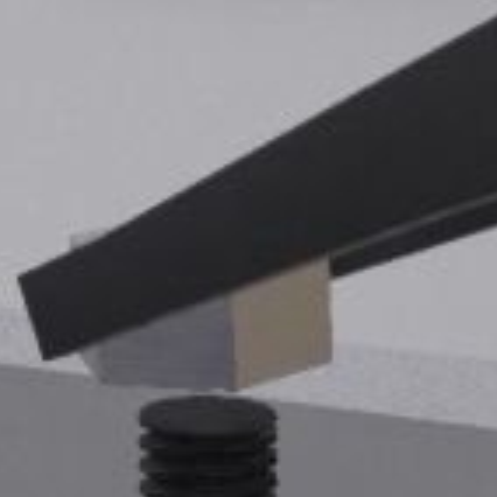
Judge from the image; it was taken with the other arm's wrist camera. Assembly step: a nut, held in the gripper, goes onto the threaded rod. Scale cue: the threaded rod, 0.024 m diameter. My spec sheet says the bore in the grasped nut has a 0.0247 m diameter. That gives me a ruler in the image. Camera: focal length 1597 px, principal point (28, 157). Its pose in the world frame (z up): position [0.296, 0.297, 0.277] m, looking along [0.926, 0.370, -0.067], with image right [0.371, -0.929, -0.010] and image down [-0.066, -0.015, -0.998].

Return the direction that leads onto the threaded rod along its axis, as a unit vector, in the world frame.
[0.00, 0.00, -1.00]
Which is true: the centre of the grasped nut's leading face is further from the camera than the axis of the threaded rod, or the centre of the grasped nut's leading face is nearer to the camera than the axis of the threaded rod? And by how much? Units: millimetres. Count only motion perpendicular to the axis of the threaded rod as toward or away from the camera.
Unclear from this view: probably between 1.0 mm nearer and 11.0 mm further. A closer look or another angle would help.
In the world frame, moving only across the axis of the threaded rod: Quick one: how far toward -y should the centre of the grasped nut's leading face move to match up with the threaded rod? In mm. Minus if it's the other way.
1.4
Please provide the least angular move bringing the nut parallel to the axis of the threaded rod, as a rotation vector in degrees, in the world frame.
[1, 4, 0]
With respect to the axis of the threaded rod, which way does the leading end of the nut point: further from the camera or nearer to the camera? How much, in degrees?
Further, 4 degrees
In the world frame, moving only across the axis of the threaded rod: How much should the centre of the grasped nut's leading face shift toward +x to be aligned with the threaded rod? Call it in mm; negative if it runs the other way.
-0.8
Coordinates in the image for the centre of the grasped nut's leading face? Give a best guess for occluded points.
(200, 357)
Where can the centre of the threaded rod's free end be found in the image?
(207, 409)
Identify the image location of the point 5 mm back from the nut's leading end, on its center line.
(198, 328)
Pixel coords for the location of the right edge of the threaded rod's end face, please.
(273, 410)
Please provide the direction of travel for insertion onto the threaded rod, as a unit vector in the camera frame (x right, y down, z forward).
[0.01, 1.00, 0.07]
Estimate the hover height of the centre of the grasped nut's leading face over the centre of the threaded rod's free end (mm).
8.6 mm
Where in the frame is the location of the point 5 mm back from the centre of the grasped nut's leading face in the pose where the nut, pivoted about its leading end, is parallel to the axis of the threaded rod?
(200, 327)
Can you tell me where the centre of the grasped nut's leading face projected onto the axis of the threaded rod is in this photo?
(207, 358)
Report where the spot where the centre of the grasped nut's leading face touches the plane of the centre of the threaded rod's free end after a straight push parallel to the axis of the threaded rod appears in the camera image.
(200, 408)
